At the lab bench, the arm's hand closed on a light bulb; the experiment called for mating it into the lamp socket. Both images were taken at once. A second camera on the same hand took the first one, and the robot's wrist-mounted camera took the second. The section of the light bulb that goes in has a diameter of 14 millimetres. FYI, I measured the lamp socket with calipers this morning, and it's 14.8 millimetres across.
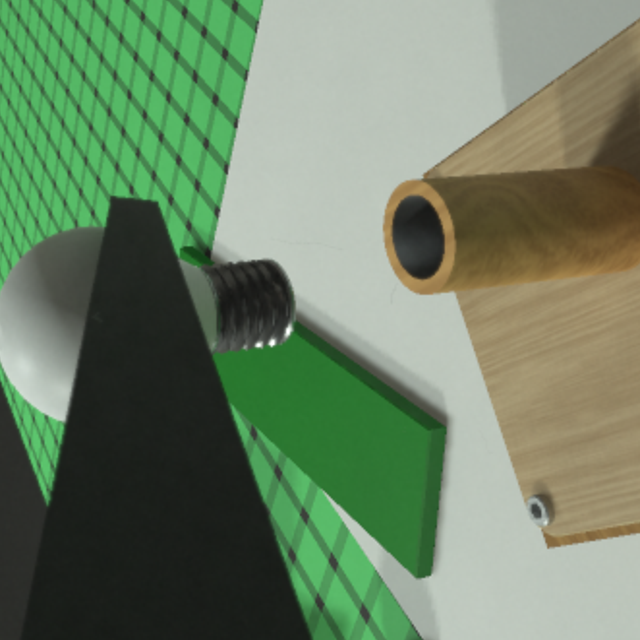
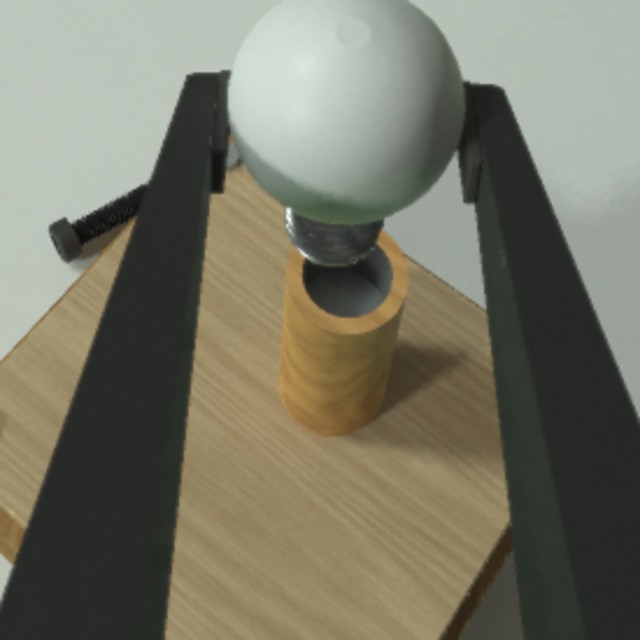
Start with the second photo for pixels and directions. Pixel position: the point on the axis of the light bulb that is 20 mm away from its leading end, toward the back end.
[341, 149]

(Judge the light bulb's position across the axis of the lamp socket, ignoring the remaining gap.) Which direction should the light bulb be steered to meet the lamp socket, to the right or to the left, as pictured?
It should be steered to the right.

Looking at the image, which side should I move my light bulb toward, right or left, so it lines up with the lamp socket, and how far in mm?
Right, 3.1 mm

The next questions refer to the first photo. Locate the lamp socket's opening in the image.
[417, 237]

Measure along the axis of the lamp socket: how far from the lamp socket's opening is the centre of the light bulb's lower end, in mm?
31.3 mm

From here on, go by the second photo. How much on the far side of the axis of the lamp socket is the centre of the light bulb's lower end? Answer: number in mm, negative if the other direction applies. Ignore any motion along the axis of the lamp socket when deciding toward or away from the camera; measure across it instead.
-8.1

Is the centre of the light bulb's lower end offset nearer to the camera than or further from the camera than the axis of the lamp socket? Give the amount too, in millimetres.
8.1 mm nearer

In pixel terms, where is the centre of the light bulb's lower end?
[333, 222]

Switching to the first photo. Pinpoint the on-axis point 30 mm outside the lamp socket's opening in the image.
[265, 251]

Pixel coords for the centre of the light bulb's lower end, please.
[275, 300]

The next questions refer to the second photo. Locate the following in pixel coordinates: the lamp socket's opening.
[347, 274]

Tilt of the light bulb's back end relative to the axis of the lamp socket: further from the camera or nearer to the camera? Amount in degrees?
0.6° nearer

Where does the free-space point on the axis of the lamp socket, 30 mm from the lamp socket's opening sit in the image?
[360, 179]

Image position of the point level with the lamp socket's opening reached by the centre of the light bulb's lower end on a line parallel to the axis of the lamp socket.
[321, 319]

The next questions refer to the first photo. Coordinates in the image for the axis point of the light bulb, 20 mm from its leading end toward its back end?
[160, 315]

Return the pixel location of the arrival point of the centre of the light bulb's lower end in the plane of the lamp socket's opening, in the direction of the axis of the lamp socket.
[436, 282]
